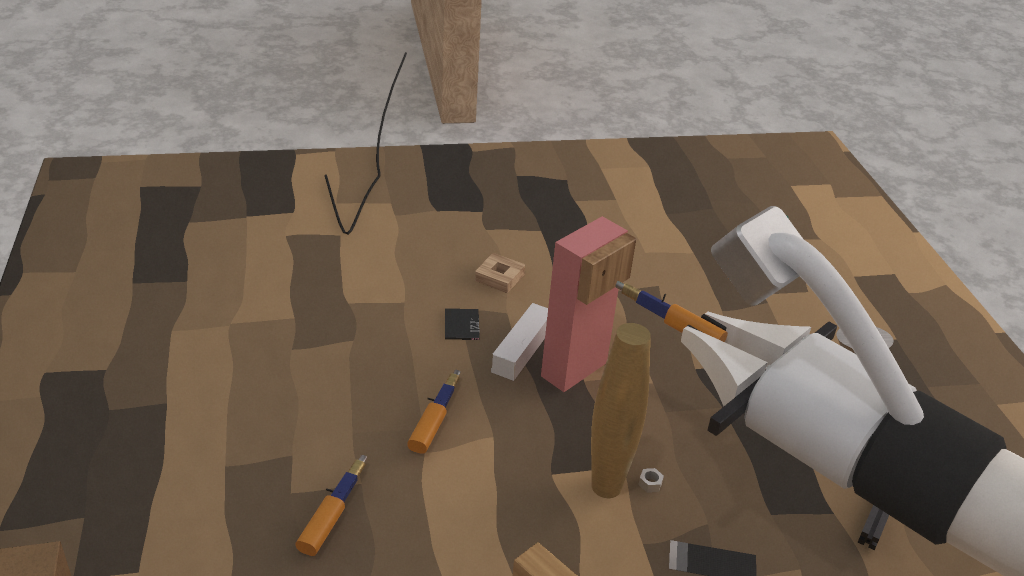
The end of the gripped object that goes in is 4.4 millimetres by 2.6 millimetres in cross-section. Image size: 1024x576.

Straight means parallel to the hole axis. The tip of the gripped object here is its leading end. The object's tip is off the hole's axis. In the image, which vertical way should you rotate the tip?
Up
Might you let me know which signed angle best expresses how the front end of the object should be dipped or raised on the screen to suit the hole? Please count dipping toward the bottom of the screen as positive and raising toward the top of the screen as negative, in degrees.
-1.9°
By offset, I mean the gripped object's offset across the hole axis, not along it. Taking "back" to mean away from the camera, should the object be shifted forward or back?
back
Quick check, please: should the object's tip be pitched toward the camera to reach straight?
No
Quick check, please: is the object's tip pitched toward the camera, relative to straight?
Yes
